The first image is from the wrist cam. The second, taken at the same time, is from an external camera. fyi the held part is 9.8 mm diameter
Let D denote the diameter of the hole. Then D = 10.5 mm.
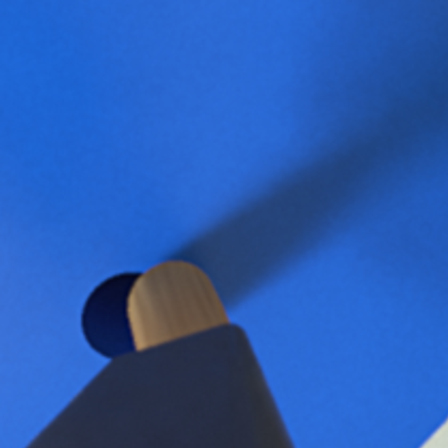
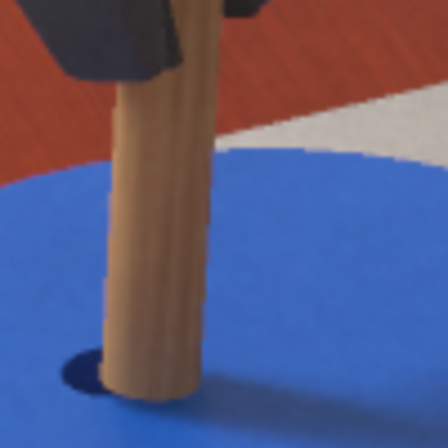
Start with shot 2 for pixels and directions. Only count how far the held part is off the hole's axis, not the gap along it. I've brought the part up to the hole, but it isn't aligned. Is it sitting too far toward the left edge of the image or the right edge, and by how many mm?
The right edge, 3.7 mm
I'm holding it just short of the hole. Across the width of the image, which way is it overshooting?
To the right.
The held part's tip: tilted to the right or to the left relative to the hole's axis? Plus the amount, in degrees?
Left, 4 degrees
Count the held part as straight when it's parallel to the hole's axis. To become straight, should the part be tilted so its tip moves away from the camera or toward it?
It should be tilted so its tip moves away from the camera.
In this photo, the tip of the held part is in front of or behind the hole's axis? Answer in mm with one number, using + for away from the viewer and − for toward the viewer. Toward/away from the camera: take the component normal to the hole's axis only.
-3.4
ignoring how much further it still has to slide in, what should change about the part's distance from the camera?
make it farther
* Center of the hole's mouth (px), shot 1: [128, 316]
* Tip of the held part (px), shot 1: [172, 304]
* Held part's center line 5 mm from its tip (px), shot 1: [178, 322]
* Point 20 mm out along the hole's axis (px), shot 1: [156, 423]
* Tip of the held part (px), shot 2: [150, 380]
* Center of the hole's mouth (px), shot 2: [112, 371]
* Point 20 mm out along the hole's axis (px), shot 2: [107, 193]
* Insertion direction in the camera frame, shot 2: [0.03, 0.89, 0.46]
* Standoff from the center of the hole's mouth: 0.8 mm
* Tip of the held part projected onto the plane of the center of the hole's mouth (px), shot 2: [150, 387]
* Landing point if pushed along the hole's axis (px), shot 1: [171, 301]
